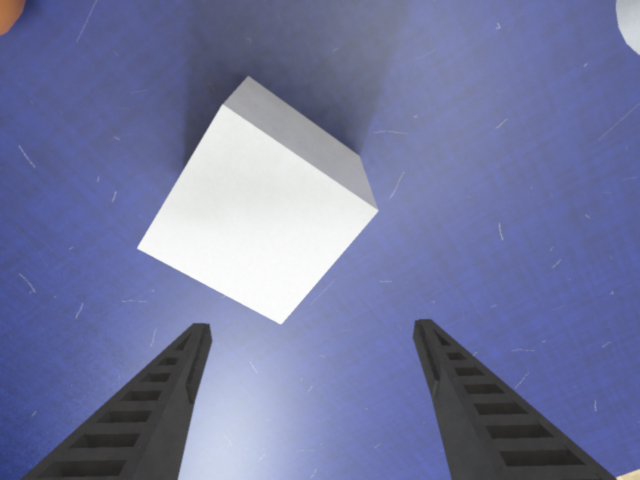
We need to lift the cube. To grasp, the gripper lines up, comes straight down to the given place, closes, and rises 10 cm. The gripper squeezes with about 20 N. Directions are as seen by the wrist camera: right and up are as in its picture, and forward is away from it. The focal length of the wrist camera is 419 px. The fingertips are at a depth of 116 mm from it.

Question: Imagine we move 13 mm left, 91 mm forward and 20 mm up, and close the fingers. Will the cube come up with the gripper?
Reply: No

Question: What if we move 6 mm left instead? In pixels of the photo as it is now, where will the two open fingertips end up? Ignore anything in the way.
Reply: (190, 332) and (393, 328)

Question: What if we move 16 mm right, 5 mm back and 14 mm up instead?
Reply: (265, 282) and (476, 279)

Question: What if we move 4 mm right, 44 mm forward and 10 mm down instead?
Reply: (252, 333) and (398, 330)

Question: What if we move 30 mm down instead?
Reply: (211, 442) and (413, 437)

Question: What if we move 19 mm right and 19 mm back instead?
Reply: (270, 350) and (512, 345)

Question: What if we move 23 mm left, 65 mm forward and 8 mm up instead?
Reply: (197, 280) and (327, 278)

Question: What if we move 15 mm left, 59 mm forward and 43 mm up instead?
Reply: (211, 198) and (345, 196)

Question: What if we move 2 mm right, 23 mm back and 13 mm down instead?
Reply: (192, 411) and (443, 405)
